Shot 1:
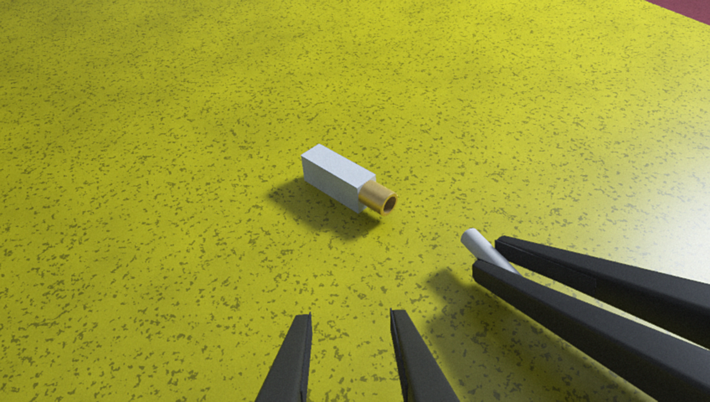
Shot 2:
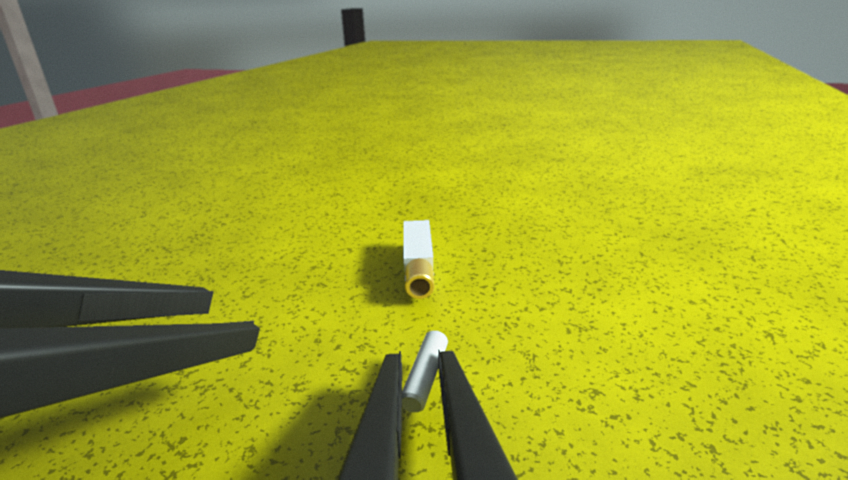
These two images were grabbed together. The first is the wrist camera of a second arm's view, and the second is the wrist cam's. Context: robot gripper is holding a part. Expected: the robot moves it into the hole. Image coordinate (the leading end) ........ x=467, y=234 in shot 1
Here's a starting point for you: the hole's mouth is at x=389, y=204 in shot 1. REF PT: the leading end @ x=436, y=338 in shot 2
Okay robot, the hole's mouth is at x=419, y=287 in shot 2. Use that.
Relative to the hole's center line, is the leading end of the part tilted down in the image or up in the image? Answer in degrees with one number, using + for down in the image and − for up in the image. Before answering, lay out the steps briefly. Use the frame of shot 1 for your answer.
Leading end at x=467, y=234
10 mm back along its center line: x=481, y=249
If it were straight, that would be at x=486, y=245
The difference has a component of 5.9 px down in the image
At about 2.35 px/mm, that's 5.9 / 2.35 = 2.5 mm
Its rear end leans asin(2.5 / 10) = 14° that way, so its leading end points up in the image
Answer: -14

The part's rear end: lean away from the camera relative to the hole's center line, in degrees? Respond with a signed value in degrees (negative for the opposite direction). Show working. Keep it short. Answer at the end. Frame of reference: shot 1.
Leading end at x=467, y=234
10 mm back along its center line: x=481, y=249
If it were straight, that would be at x=486, y=245
The difference has a component of 1.2 px closer to the camera
At about 0.7 px/mm, that's 1.2 / 0.7 = 1.7 mm
Its rear end leans asin(1.7 / 10) = 10° that way, so its leading end points farther from the camera
Answer: -10

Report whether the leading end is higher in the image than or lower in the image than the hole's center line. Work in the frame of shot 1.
Higher
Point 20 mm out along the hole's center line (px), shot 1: x=423, y=224
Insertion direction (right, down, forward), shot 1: [-0.73, -0.44, 0.53]
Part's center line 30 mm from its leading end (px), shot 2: x=413, y=399
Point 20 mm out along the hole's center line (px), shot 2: x=421, y=313
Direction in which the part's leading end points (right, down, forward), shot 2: [0.27, -0.47, 0.84]
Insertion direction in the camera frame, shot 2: [-0.04, -0.45, 0.89]
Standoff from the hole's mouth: 40.0 mm
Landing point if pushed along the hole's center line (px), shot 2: x=431, y=281
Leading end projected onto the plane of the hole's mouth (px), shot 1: x=396, y=195
